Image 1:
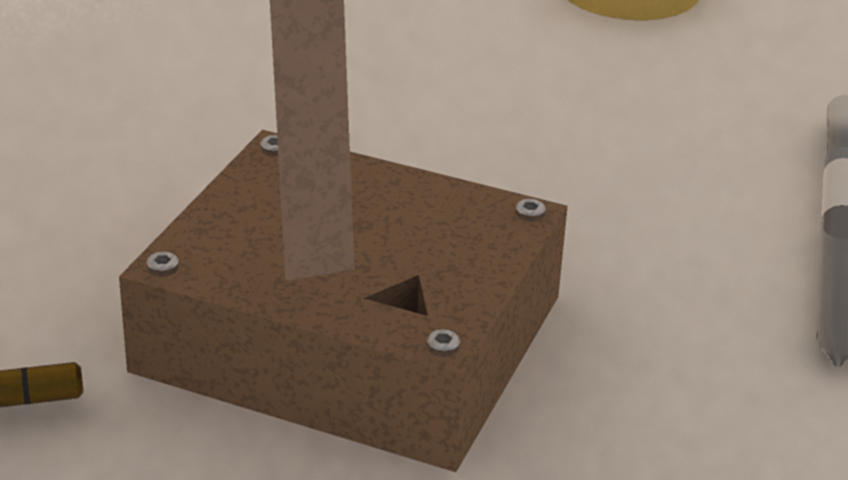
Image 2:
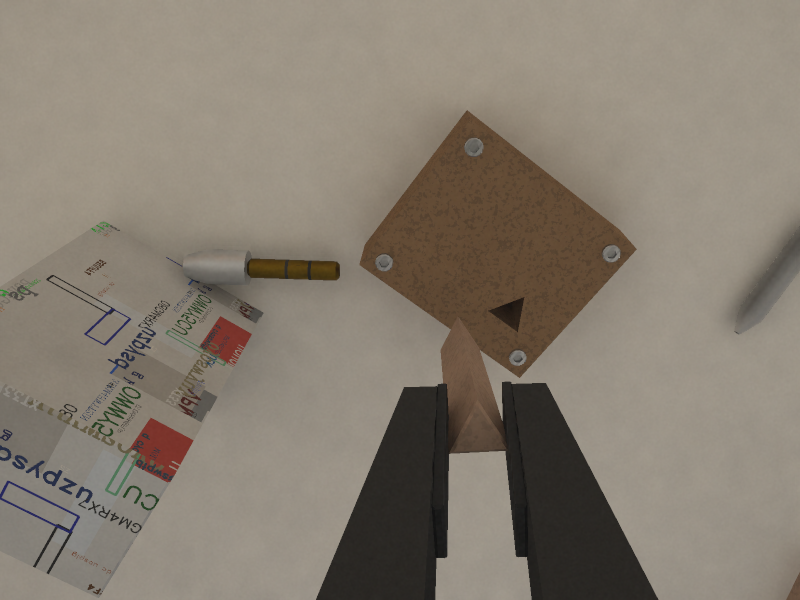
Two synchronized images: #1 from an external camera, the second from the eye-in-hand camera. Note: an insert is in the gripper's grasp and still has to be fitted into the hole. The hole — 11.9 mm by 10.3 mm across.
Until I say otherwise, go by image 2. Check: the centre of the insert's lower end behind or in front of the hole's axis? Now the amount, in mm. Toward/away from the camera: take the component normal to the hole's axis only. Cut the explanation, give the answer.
Behind, 0.3 mm
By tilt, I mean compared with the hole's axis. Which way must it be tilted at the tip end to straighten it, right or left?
right
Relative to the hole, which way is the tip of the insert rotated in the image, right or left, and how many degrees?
Left, 2 degrees
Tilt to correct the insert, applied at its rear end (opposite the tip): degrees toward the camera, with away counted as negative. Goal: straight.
-12°
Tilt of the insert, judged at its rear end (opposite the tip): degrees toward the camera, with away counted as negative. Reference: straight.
12°
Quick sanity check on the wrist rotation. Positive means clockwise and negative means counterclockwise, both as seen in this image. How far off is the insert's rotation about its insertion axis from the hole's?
-41°
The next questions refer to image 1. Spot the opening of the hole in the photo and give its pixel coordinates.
(403, 296)
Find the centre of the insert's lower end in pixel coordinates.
(314, 269)
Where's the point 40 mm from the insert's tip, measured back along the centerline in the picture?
(303, 31)
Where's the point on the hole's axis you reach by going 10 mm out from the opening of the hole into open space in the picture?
(405, 248)
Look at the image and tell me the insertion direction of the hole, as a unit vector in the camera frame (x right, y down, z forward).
[-0.04, 0.82, 0.57]
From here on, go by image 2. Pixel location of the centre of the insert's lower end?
(459, 337)
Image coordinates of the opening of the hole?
(510, 313)
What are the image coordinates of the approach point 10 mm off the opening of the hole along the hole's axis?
(513, 326)
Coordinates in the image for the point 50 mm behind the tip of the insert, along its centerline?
(468, 381)
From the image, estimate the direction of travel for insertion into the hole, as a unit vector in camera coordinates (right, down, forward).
[0.03, -0.36, 0.93]
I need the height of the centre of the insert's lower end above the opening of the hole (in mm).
10.6 mm
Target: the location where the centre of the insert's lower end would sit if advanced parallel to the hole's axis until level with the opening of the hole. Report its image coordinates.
(457, 323)
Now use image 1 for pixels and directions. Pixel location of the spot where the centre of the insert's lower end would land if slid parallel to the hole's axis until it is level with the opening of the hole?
(314, 320)
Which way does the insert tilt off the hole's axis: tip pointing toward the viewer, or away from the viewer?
Toward
